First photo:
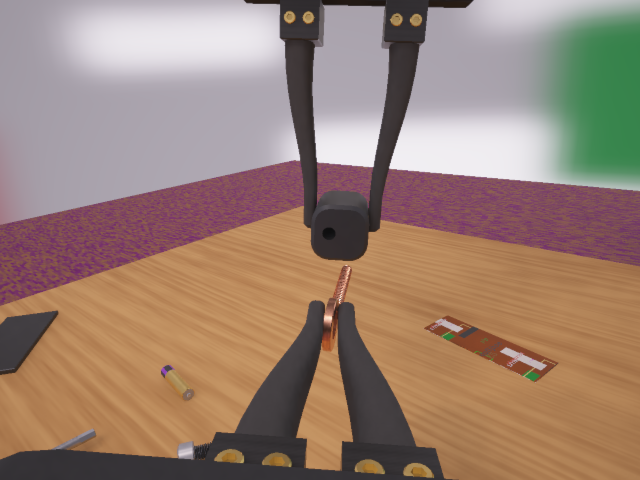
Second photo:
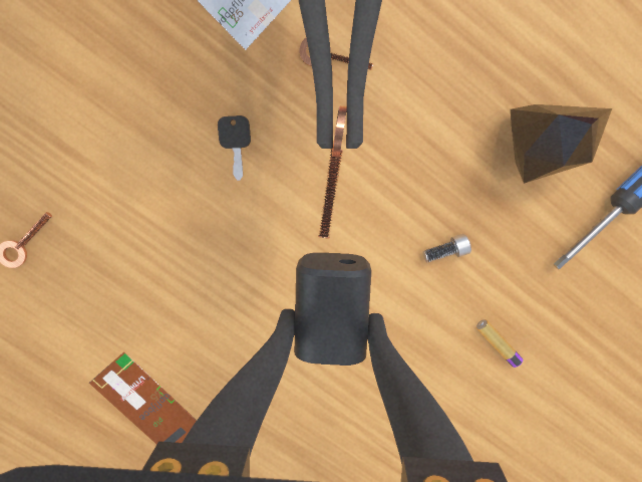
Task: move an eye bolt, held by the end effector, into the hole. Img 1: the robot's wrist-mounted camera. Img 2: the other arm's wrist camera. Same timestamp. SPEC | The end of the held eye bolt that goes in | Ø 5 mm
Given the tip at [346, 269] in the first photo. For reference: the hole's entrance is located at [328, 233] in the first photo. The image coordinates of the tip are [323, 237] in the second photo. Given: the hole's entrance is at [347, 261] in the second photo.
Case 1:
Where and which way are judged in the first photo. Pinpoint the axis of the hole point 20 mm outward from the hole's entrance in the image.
[325, 247]
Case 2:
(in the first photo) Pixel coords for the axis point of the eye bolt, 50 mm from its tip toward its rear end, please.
[326, 340]
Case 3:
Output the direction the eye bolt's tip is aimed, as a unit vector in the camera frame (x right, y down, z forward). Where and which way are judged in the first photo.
[0.21, -0.43, 0.88]
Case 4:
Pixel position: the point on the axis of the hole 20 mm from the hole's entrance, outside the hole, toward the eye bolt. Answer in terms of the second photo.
[350, 206]
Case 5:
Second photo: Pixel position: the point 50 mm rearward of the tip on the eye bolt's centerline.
[342, 108]
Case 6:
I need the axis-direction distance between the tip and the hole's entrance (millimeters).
5 mm
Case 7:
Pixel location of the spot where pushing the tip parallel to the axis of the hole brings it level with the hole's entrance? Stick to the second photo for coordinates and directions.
[323, 250]
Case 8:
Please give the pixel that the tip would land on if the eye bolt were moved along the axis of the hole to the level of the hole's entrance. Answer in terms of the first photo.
[347, 265]
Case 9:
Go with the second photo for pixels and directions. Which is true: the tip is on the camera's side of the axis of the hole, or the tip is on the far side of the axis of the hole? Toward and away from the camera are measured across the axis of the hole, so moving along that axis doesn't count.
far side
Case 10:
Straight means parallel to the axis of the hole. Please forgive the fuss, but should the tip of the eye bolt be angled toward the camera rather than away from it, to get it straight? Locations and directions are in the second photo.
No
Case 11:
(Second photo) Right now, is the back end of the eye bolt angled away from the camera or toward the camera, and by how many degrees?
Away from the camera, 9 degrees
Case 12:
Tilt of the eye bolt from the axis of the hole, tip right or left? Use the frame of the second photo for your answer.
left
